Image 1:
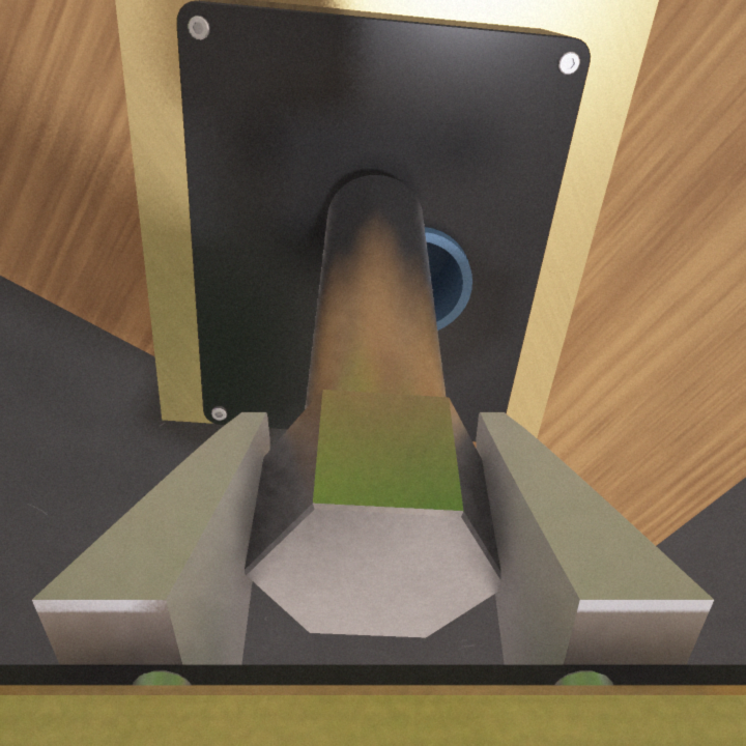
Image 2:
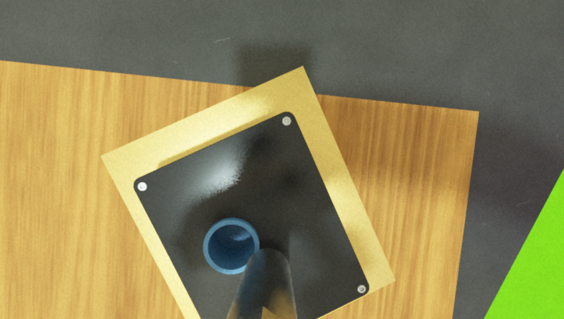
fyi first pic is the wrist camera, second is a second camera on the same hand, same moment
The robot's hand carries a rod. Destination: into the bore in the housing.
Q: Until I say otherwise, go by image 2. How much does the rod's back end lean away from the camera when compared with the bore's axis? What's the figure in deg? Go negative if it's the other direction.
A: -8

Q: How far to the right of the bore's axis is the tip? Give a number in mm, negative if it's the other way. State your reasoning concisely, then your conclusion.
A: Tip at (267, 269), bore at (231, 247)
Gap along the axis ≈ 3.3 mm
Pushed straight in, it lands at (267, 267)
Its miss has a component of 37.3 px to the right
Scale that way ≈ 1.76 px/mm
Offset = 37.3 / 1.76 = 21.2 mm
Final answer: 21.2

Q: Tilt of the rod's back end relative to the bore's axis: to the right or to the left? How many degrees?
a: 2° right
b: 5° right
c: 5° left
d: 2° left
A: c

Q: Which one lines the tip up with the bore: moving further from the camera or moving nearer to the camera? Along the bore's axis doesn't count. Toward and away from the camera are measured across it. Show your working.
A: Image 2: tip at (267, 269), bore at (231, 247)
Image 1: tip at (375, 217), bore at (416, 285)
Let g be the gap along the axis, d the offset away from image 2's camera, and s the offset to the right in image 2
s ≈ 21.1 mm
In image 2 it looks 7.9 mm out along the axis: 0.37 g + 0.91 d - 0.16 s = 7.9
In image 1 it looks -19.2 mm out along the axis: 0.41 g - 0.67 d - 0.61 s = -19.2
Solving: g = 2.9 mm, d = 11.2 mm
Final answer: nearer

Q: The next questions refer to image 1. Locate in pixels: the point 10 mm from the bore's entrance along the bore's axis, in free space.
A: (418, 300)

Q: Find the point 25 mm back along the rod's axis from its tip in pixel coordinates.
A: (375, 268)

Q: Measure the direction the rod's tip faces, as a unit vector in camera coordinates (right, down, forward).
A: [0.00, -0.66, 0.75]

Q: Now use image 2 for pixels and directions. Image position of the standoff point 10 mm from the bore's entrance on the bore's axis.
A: (229, 254)

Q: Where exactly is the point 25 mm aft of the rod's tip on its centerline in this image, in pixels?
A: (266, 287)

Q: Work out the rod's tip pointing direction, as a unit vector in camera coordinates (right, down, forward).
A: [0.00, 0.08, 1.00]

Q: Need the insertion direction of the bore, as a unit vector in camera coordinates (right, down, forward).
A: [-0.08, -0.06, 0.99]

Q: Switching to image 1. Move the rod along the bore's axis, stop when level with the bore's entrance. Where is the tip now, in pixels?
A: (375, 213)

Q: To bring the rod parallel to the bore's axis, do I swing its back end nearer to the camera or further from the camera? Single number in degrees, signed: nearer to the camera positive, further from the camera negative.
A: 9

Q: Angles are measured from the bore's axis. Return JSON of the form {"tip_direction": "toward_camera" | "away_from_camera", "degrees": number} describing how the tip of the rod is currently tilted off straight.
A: {"tip_direction": "toward_camera", "degrees": 9}
